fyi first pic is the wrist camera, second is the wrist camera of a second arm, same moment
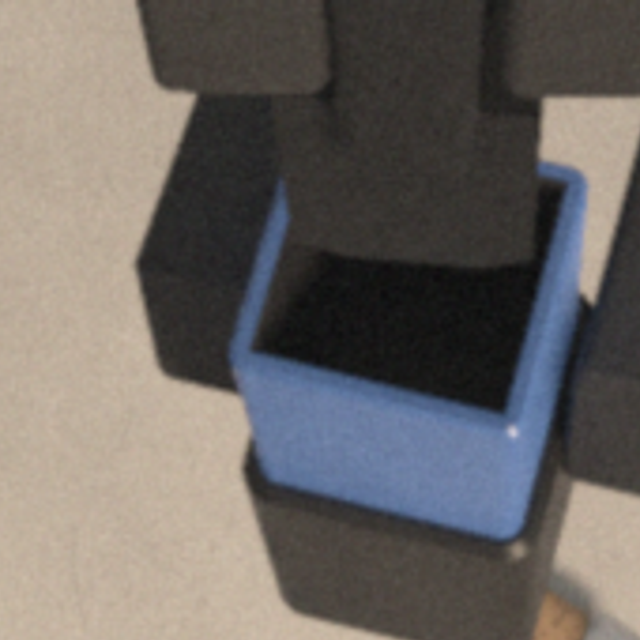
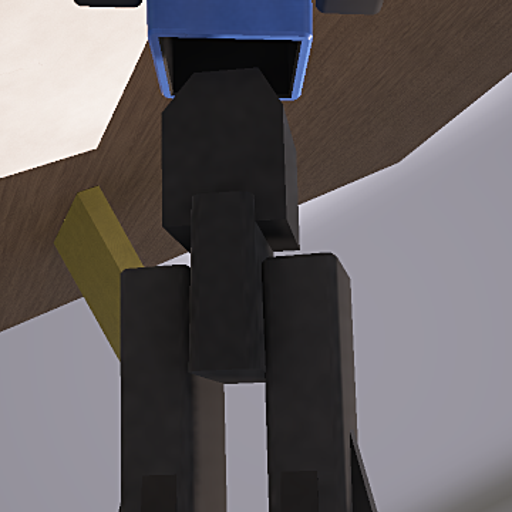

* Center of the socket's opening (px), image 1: (410, 265)
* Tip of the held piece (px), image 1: (420, 205)
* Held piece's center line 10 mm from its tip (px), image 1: (419, 107)
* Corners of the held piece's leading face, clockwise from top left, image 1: (362, 145), (486, 155), (479, 266), (353, 256)
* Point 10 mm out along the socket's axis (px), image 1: (404, 182)
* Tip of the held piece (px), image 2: (232, 85)
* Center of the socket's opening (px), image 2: (231, 70)
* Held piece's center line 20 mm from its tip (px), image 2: (236, 238)
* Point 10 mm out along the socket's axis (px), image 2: (232, 144)
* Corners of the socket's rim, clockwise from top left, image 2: (161, 38), (298, 41), (289, 96), (173, 94)
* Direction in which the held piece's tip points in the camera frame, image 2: [-0.04, -0.99, 0.13]
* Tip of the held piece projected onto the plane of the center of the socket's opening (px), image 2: (231, 61)
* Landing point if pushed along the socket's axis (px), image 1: (422, 231)

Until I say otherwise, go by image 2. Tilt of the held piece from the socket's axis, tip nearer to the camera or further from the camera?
Further

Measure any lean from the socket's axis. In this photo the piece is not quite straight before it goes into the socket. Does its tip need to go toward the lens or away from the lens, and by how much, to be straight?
Toward the lens, 3.2°

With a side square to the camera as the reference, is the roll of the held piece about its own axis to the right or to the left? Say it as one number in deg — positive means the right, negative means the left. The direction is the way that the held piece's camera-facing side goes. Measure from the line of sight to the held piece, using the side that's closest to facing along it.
-10.5

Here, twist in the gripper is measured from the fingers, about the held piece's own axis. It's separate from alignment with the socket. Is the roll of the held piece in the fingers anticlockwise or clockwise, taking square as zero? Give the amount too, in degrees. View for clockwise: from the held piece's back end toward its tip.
5.0 degrees clockwise

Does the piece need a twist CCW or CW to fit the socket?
It needs a 10.9° twist CW.

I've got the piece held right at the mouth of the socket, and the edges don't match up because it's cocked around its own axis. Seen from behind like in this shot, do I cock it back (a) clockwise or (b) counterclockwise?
a

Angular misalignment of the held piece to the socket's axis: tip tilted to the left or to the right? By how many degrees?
0.6 degrees left

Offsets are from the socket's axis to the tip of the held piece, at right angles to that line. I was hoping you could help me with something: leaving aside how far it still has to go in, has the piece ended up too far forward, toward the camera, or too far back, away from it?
forward

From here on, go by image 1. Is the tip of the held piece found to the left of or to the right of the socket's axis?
Right

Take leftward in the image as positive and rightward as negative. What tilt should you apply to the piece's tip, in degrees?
-1.6°

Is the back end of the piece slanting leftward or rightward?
It slants rightward.
